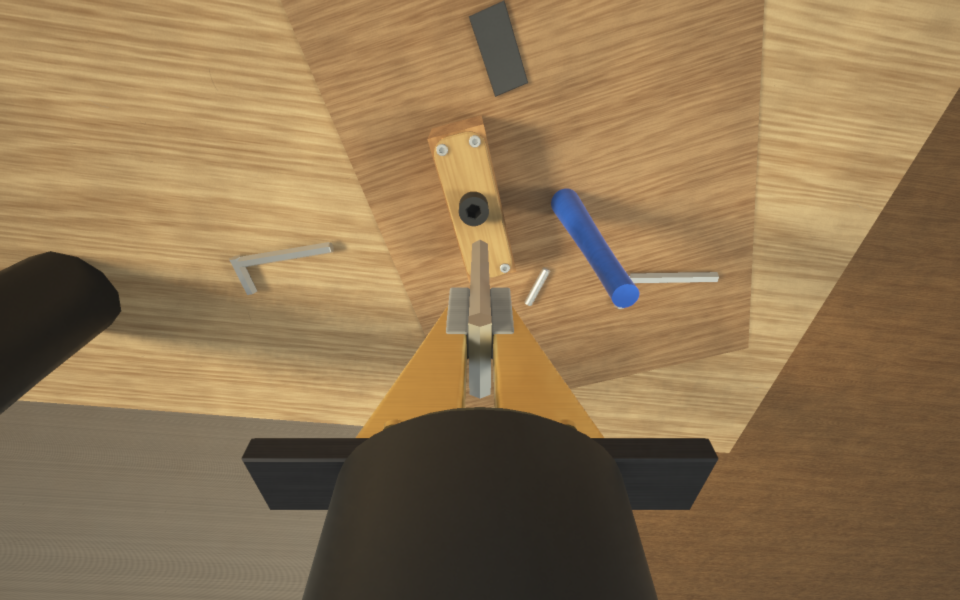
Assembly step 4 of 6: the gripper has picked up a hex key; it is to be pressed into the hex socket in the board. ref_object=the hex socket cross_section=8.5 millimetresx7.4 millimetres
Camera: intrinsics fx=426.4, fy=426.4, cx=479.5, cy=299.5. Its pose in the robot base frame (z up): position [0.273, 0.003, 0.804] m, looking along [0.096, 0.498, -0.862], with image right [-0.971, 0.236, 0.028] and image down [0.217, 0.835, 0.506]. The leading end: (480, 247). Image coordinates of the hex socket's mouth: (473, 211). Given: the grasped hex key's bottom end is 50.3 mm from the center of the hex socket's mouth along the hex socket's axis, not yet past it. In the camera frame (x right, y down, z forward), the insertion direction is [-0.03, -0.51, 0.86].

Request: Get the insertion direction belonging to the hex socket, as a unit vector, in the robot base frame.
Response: [0.00, 0.00, -1.00]

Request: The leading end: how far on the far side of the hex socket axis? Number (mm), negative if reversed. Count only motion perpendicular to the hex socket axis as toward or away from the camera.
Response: 0

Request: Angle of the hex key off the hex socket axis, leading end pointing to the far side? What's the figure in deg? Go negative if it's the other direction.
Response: 1

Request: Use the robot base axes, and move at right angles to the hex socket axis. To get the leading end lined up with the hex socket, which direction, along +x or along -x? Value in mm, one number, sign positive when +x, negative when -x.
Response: 2

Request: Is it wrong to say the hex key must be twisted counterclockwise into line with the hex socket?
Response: No

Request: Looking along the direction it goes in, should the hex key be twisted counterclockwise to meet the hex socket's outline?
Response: Yes.

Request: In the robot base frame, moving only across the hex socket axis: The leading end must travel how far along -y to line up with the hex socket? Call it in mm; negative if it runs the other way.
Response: 0

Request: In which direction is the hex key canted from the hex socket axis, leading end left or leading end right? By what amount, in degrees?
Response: Right, 2 deg

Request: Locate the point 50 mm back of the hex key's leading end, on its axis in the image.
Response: (480, 301)

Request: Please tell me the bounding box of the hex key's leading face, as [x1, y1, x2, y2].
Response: [473, 240, 486, 254]

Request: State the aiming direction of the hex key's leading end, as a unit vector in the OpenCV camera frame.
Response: [0.00, -0.49, 0.87]

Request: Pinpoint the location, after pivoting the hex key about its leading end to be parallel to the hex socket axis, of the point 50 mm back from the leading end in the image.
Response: (484, 304)
